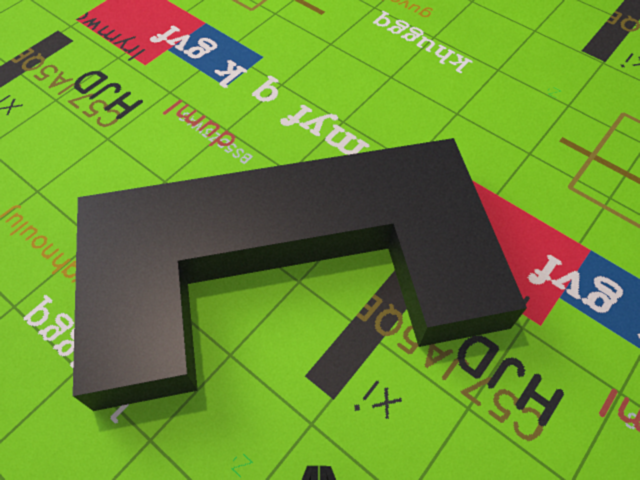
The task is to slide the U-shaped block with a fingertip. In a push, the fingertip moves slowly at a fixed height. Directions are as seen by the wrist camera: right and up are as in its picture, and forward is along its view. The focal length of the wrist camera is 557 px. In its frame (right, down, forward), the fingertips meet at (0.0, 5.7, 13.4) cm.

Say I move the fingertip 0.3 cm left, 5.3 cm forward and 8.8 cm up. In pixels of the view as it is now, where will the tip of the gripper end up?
(309, 148)

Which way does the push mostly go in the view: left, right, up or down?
up

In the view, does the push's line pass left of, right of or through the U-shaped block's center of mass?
Right of it

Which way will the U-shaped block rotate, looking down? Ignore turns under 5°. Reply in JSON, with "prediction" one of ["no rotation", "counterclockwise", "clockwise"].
{"prediction": "counterclockwise"}

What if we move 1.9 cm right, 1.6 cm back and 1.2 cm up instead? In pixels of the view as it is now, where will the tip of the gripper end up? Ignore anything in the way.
(409, 452)

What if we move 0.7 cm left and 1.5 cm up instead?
(287, 416)
